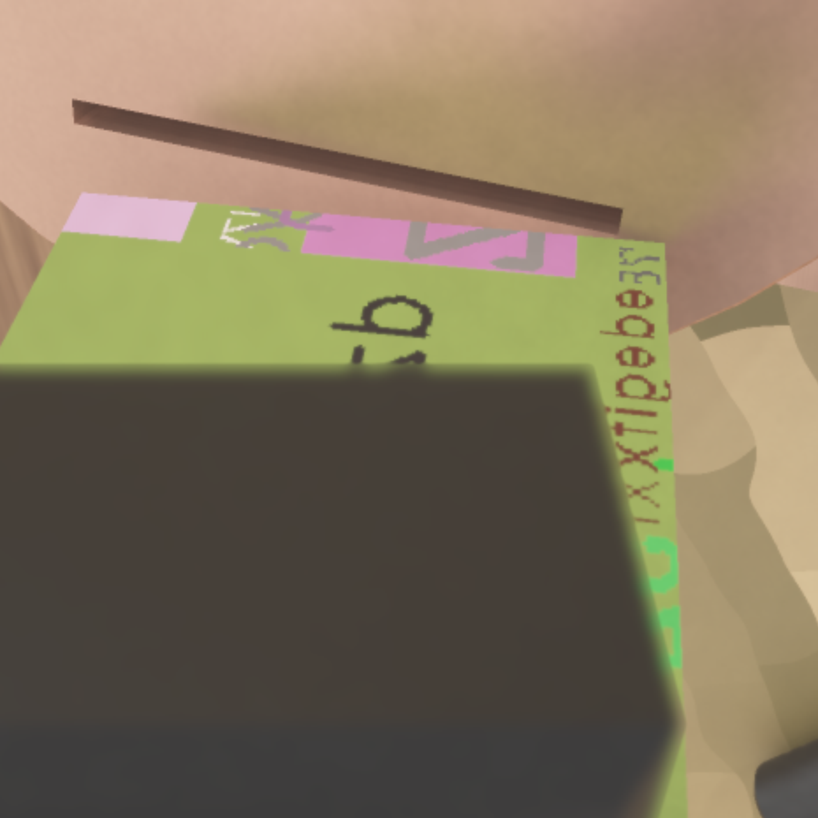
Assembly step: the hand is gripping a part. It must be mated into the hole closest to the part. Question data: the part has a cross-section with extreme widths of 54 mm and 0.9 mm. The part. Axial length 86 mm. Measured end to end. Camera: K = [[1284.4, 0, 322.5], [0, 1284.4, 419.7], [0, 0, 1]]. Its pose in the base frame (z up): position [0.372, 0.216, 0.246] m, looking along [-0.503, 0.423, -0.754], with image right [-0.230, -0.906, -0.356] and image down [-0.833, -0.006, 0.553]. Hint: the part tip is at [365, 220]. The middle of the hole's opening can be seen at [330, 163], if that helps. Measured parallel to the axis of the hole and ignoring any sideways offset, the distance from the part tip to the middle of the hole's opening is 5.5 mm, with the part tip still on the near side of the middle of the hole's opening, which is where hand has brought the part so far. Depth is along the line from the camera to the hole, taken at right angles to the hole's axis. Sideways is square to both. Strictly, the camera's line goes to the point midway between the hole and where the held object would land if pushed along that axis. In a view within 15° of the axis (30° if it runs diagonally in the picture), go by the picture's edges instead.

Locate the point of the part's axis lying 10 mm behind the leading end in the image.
[348, 286]
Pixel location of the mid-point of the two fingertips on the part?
[269, 632]
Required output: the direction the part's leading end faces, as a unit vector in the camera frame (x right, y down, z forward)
[0.16, -0.69, 0.71]
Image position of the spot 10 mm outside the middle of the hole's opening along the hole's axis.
[291, 208]
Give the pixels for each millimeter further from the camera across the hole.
9.0
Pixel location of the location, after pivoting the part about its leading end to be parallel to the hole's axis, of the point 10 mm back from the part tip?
[326, 270]
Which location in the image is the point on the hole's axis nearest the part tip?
[309, 187]
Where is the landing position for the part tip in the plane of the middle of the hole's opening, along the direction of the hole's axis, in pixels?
[384, 195]
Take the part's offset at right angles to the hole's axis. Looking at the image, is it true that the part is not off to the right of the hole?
No
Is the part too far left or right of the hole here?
right
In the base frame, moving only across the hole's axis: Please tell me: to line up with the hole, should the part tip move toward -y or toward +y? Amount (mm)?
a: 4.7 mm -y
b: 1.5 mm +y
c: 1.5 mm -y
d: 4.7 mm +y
d
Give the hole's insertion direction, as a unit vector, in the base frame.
[0.00, 0.00, -1.00]
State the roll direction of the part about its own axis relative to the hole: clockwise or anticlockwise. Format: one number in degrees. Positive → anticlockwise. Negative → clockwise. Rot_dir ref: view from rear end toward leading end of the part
+1
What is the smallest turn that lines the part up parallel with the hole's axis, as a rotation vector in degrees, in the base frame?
[-9, 10, 0]
